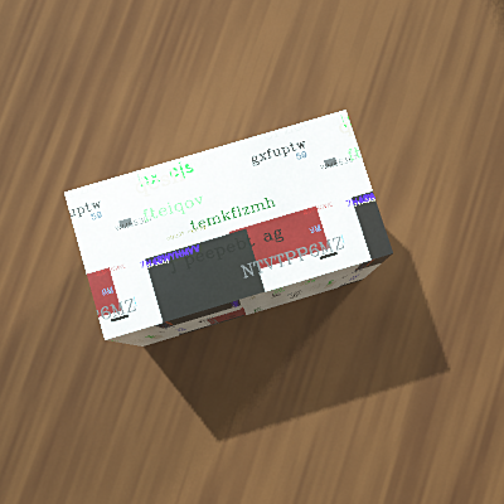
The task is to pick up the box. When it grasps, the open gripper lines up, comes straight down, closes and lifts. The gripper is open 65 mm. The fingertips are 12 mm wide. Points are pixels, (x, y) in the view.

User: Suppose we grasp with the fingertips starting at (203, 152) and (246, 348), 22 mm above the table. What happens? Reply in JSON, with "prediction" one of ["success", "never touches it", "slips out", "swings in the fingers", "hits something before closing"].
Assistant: {"prediction": "success"}
